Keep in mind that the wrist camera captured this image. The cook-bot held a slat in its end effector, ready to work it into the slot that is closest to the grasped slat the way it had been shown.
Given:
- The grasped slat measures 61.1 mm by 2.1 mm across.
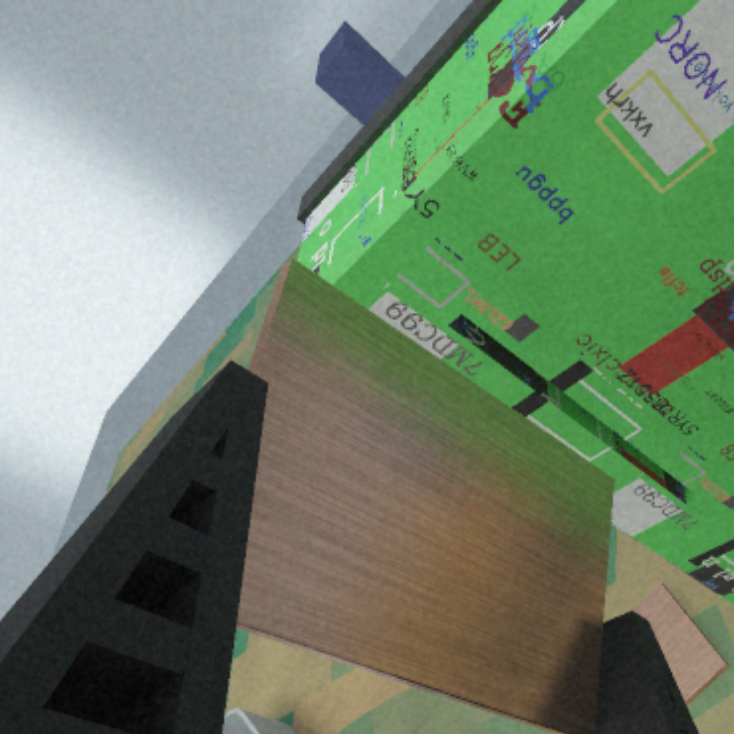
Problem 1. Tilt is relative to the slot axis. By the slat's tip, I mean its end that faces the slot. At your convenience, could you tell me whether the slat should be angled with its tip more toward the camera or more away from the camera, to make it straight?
Away

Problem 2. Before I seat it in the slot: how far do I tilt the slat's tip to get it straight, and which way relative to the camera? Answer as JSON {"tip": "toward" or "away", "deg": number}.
{"tip": "away", "deg": 13}

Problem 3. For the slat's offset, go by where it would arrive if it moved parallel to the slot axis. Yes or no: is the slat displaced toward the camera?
Yes

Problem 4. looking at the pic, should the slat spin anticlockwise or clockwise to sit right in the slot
anticlockwise

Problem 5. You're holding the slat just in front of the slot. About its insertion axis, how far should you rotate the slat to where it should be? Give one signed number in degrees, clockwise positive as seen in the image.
-2°

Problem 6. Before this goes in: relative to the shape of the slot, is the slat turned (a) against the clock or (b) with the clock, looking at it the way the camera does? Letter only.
b

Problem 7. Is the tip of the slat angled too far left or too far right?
Too far right

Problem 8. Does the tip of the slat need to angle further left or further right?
Further left

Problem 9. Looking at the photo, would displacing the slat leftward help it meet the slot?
No

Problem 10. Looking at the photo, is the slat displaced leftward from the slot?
Yes
